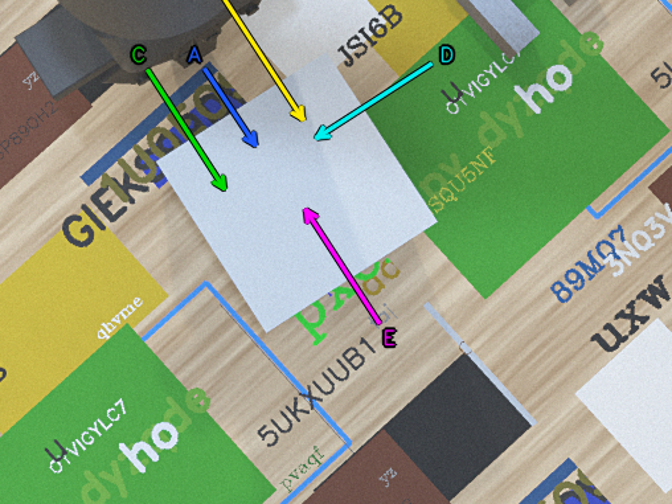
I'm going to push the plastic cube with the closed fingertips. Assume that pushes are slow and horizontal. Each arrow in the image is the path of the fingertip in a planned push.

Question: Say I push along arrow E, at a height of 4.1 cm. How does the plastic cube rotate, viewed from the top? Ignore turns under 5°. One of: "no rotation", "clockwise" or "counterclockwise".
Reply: no rotation
